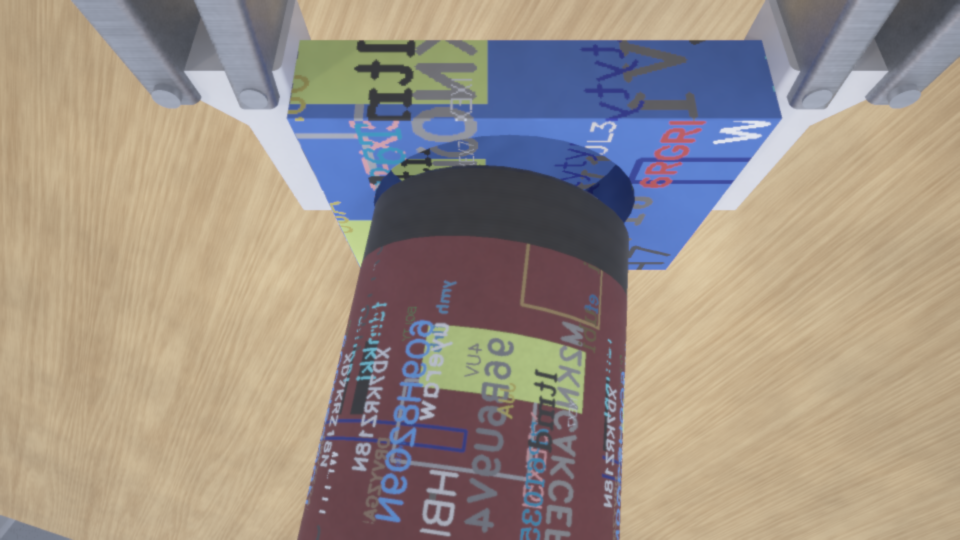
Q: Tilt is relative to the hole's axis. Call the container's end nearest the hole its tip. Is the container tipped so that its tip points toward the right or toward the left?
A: Its tip points toward the right.

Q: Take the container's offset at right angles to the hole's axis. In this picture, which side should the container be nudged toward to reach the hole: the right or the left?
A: It should be nudged toward the right.

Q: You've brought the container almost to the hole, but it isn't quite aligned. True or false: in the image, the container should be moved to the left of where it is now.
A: False

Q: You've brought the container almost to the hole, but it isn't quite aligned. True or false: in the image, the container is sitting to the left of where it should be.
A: True
